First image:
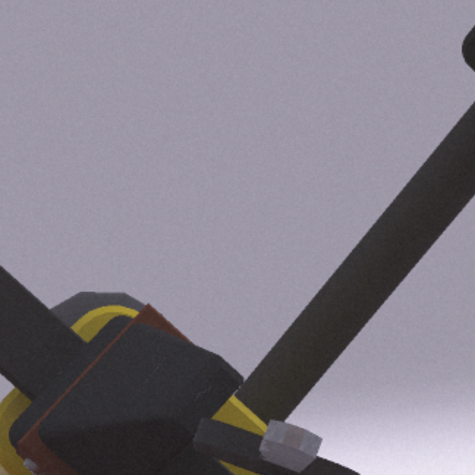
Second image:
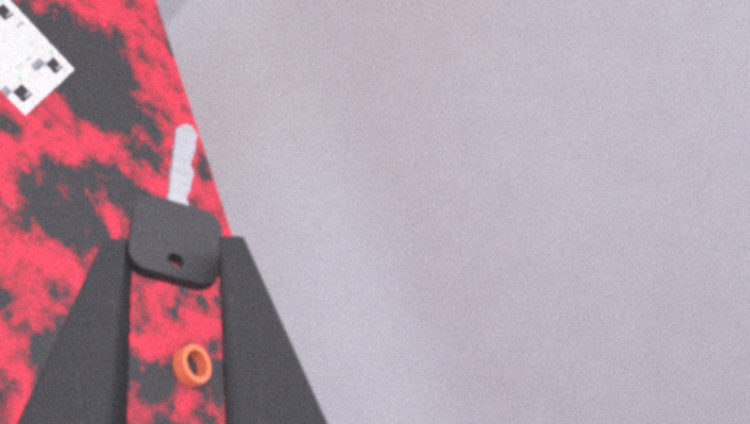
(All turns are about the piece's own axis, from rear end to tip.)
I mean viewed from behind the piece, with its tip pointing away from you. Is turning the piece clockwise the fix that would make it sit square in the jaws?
No
